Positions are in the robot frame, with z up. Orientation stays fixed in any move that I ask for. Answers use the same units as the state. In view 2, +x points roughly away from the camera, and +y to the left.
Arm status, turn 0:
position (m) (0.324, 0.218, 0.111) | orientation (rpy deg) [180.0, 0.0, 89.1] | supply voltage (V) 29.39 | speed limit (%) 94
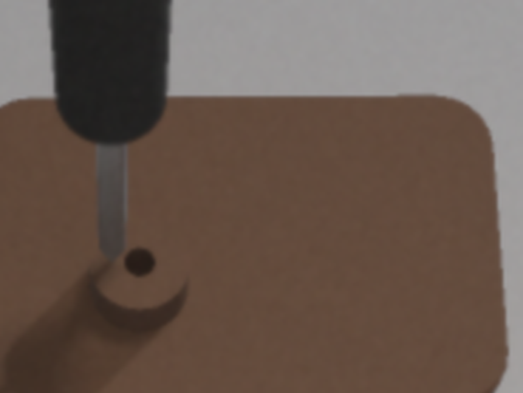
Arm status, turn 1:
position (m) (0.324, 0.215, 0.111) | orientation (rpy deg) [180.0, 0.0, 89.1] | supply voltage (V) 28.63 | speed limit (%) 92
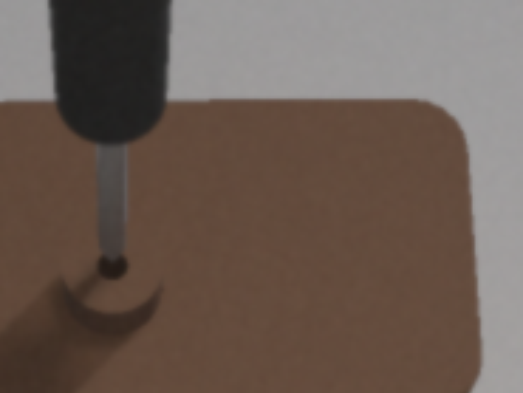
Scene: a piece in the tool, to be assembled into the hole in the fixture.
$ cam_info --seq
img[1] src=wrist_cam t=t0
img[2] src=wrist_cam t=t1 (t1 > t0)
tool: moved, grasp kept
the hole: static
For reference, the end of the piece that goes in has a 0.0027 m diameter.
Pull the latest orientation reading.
[180.0, 0.0, 89.1]
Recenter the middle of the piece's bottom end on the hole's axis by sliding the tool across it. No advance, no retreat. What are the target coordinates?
(0.324, 0.215, 0.111)
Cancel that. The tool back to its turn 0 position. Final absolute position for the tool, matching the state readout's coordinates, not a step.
(0.324, 0.218, 0.111)
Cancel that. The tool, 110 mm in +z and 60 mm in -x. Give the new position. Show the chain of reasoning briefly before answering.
Now at (0.324, 0.215, 0.111)
Move by (-0.060, 0.000, 0.110)
x: 0.324 - 0.060 = 0.264
y: 0.215 + 0.000 = 0.215
z: 0.111 + 0.110 = 0.221
Answer: (0.264, 0.215, 0.221)
